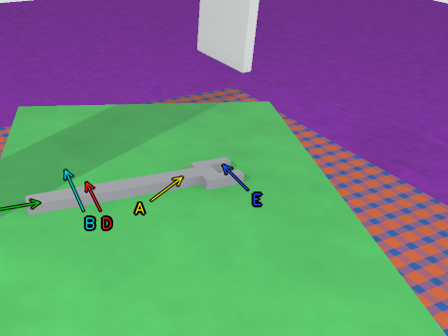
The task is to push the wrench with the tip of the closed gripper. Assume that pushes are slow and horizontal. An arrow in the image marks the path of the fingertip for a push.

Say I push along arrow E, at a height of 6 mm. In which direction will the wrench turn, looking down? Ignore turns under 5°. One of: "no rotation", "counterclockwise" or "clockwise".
counterclockwise
